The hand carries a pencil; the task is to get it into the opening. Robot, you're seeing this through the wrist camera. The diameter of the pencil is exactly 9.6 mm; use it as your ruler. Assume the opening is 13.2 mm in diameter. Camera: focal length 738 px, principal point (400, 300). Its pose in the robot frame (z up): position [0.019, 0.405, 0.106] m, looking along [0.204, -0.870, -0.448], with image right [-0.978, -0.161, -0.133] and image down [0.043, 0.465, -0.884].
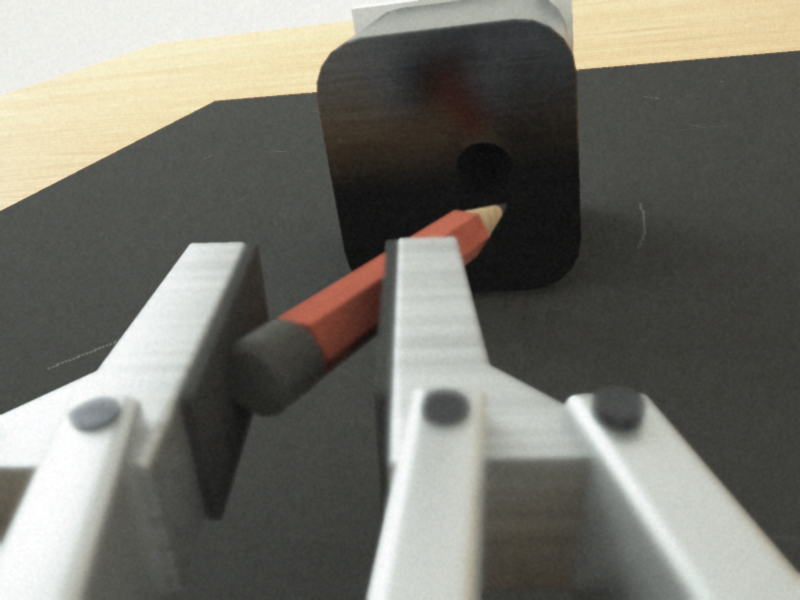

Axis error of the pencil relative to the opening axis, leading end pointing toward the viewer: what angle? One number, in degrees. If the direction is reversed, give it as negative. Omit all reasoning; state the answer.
-5
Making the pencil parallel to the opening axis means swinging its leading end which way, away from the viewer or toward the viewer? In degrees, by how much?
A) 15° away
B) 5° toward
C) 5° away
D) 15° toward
B
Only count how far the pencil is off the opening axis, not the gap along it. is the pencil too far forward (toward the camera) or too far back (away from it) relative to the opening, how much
too far back, 4.1 mm
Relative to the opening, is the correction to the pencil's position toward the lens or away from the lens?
Toward the lens
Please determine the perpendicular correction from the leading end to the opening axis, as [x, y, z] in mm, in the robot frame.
[4.5, 0.0, 5.2]
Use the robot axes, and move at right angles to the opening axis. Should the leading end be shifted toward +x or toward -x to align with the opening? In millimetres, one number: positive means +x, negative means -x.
4.5
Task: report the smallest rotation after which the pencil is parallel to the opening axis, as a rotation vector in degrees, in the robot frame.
[-8, 0, 16]
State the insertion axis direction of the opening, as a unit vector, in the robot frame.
[0.00, -1.00, 0.00]
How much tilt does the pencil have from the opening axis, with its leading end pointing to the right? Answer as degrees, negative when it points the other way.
17
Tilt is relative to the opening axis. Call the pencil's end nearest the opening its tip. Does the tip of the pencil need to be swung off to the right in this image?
No.
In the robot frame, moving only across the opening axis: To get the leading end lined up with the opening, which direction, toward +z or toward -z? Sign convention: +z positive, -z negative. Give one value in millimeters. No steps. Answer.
5.2
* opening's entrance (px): (483, 171)
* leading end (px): (504, 206)
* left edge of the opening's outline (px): (454, 167)
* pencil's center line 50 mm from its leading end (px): (401, 277)
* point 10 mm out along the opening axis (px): (480, 186)
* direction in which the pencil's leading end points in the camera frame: [0.44, -0.33, 0.83]
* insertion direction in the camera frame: [0.16, -0.47, 0.87]
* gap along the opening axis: 8.9 mm
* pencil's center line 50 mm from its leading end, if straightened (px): (492, 320)
